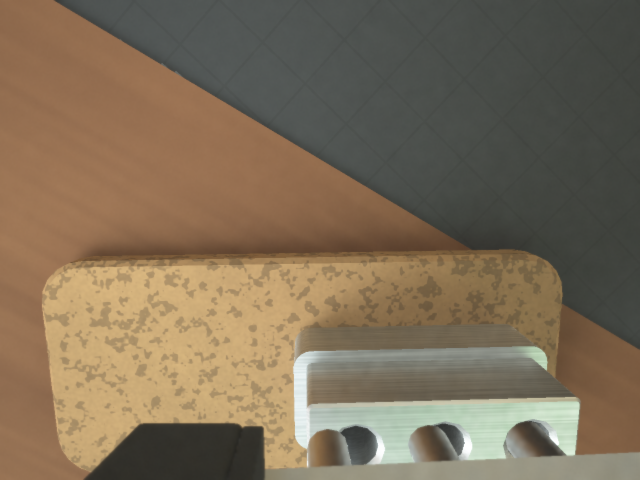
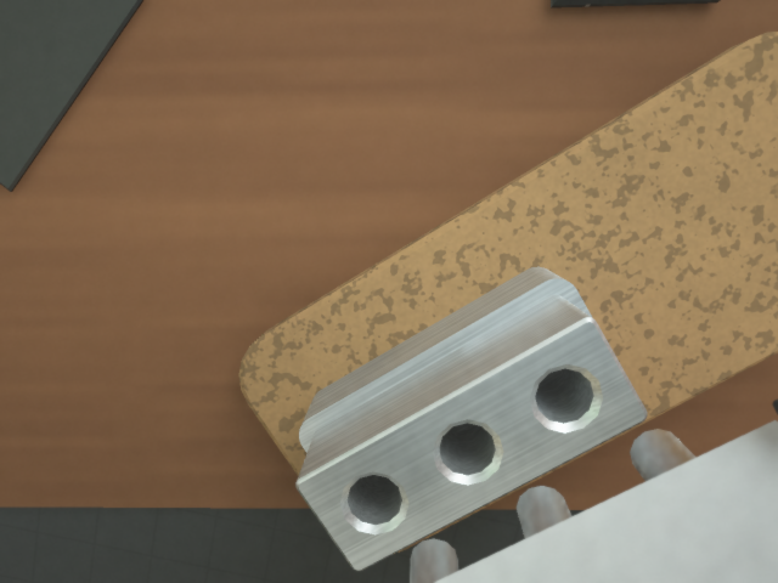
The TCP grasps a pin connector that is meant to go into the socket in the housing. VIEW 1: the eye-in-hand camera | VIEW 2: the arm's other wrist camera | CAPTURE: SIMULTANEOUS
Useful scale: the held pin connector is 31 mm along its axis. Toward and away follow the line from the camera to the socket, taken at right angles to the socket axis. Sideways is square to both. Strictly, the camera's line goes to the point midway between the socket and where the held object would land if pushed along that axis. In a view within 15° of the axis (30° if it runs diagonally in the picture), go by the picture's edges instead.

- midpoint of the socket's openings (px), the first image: (444, 447)
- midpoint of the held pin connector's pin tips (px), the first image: (427, 443)
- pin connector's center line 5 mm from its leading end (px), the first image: (441, 471)
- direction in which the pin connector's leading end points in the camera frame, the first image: [-0.07, -0.17, 0.98]
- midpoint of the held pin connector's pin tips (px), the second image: (541, 507)
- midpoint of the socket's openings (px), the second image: (467, 452)
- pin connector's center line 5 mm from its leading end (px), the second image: (553, 541)
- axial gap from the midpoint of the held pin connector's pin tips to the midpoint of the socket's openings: 7 mm
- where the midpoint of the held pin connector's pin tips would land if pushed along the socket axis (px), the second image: (526, 472)
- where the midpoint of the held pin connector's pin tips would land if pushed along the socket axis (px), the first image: (414, 412)
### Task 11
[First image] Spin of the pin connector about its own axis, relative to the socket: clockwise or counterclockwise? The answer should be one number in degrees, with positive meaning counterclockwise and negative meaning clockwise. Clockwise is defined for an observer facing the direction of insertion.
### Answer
-0.5
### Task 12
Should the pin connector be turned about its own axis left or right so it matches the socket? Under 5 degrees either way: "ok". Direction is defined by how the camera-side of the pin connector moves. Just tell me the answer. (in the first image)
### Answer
ok
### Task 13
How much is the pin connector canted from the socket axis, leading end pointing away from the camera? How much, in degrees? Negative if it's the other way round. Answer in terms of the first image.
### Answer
-0.9
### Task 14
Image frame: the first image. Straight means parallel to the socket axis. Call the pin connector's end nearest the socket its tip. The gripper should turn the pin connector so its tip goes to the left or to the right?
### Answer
So the tip goes to the right.
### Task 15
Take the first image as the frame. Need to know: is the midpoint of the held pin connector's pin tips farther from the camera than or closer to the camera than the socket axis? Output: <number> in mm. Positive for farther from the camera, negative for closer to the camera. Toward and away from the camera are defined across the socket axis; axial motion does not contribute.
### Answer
-7
